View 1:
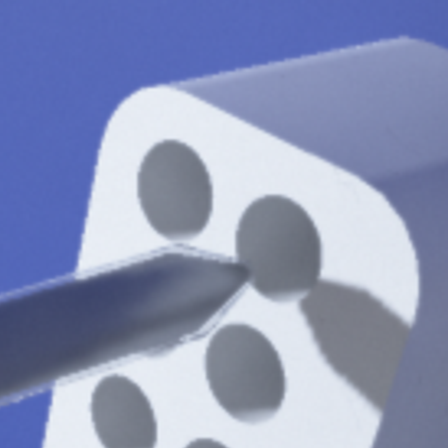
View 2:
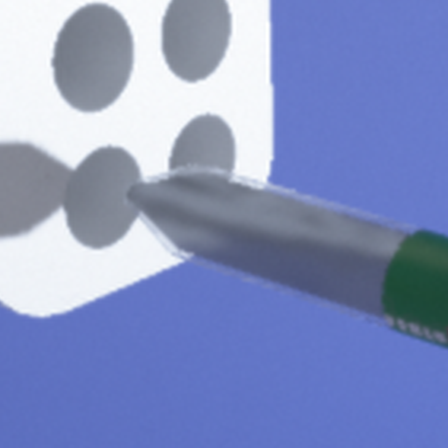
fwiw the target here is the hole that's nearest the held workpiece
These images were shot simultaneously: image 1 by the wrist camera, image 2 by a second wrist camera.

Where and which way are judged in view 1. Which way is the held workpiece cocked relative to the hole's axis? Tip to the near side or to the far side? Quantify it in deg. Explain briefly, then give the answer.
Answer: If it were straight, the held workpiece would be seen about 45° from end-on
It's seen about 44° from end-on
Its back end leans 45 - 44 = 1° to the near side, so its tip points to the far side
Answer: far side, 1°
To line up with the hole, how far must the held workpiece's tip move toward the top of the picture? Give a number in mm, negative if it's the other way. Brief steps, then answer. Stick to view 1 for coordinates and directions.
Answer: Tip at [246, 272], hole at [277, 249]
Gap along the axis ≈ 5.0 mm
Pushed straight in, it lands at [275, 264]
Its miss has a component of 13.9 px toward the bottom of the picture
Scale that way ≈ 8.16 px/mm
Offset = 13.9 / 8.16 = 1.7 mm
Answer: 1.7
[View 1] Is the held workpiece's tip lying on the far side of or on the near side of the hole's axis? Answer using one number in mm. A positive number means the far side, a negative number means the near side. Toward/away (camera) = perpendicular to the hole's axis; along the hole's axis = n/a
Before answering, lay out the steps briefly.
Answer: View 1: tip at [246, 272], hole at [277, 249]
View 2: tip at [130, 192], hole at [105, 197]
Let g be the gap along the axis, d the offset away from view 1's camera, and s the offset downward in view 1
s ≈ 1.7 mm
In view 1 it looks 4.1 mm out along the axis: 0.69 g + 0.72 d = 4.1
In view 2 it looks -1.6 mm across the axis (down is positive): -0.91 d - 0.41 s = -1.6
Solving: g = 4.9 mm, d = 1.0 mm
Answer: 1.0
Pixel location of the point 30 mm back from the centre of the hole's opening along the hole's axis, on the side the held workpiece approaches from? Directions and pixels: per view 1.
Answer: [89, 301]
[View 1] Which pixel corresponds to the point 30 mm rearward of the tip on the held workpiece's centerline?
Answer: [59, 331]
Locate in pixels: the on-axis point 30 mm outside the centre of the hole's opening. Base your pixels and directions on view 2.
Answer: [287, 253]
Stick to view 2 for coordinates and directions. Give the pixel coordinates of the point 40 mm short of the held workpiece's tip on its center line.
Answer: [381, 271]
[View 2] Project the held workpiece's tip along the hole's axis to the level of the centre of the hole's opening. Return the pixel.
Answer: [102, 183]
